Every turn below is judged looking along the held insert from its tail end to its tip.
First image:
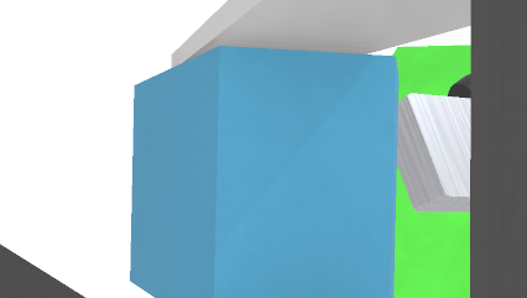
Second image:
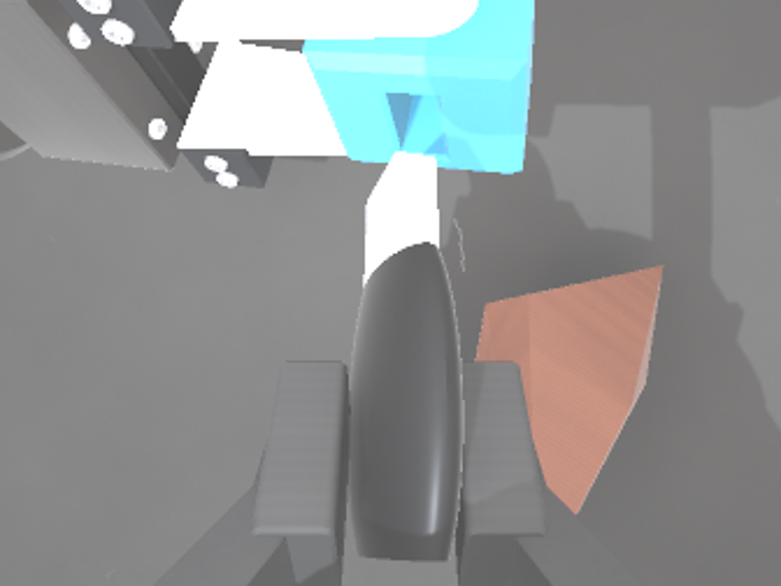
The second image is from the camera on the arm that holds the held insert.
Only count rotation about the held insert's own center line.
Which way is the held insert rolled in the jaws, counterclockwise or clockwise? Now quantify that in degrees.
Clockwise, 17°
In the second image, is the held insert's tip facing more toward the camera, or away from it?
Away
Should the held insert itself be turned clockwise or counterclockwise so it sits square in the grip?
Counterclockwise
